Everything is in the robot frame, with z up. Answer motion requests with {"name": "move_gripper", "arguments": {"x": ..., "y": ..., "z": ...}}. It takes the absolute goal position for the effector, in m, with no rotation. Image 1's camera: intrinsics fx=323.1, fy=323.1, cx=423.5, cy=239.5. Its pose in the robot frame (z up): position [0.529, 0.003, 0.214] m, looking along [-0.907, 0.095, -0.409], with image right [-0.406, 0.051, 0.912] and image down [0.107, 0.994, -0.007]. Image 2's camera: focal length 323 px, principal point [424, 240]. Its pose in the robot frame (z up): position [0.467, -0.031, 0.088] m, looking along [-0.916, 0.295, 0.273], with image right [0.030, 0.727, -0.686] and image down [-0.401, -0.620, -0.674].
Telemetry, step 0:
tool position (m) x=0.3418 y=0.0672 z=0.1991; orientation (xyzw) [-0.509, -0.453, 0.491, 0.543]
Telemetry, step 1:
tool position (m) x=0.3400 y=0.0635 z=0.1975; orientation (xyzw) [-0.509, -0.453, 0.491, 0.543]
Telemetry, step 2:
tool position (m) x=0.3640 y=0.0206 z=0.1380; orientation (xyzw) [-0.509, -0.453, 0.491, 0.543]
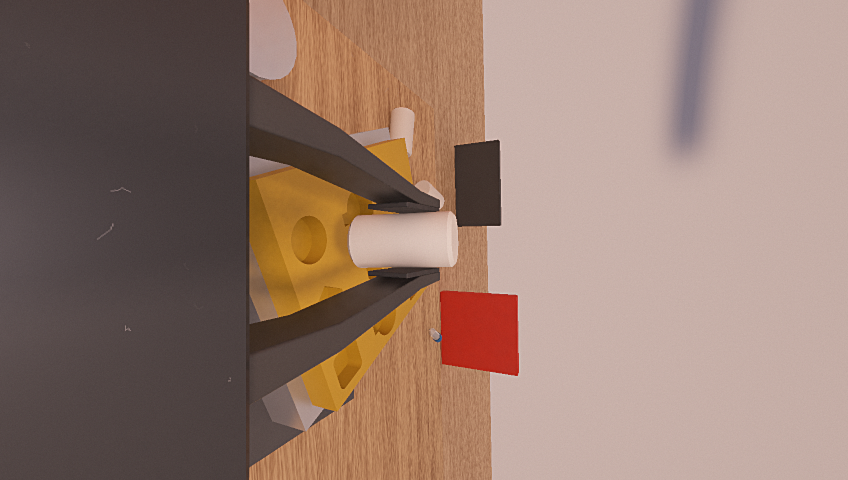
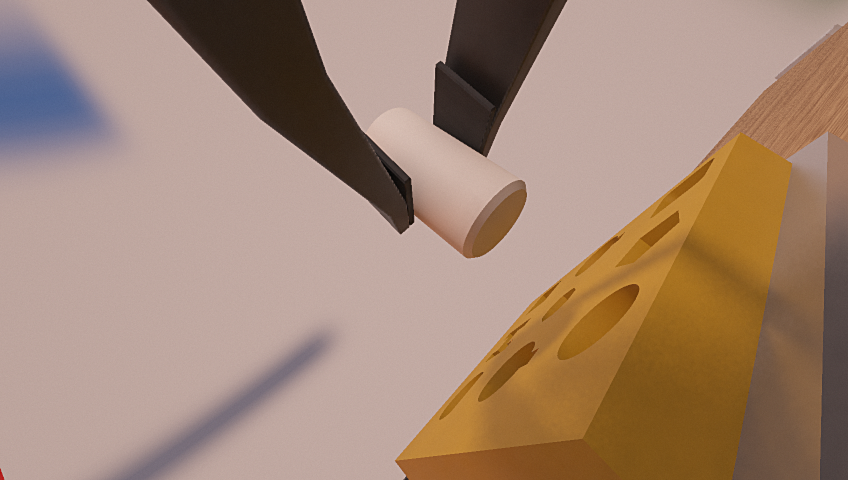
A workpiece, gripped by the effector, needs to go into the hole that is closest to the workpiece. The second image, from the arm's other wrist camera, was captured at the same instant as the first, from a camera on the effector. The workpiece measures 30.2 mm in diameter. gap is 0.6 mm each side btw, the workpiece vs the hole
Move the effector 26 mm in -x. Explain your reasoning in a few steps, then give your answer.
Now at x=0.3640 y=0.0206 z=0.1380
Move by x=-0.0260 y=0.0000 z=0.0000
x: 0.3640 - 0.0260 = 0.3380
y: 0.0206 + 0.0000 = 0.0206
z: 0.1380 + 0.0000 = 0.1380
So: {"name": "move_gripper", "arguments": {"x": 0.3380, "y": 0.0206, "z": 0.1380}}

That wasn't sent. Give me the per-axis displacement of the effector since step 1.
x=0.0240 y=-0.0429 z=-0.0595

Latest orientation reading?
[-0.509, -0.453, 0.491, 0.543]

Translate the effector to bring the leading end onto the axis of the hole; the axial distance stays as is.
{"name": "move_gripper", "arguments": {"x": 0.3597, "y": 0.0199, "z": 0.1380}}
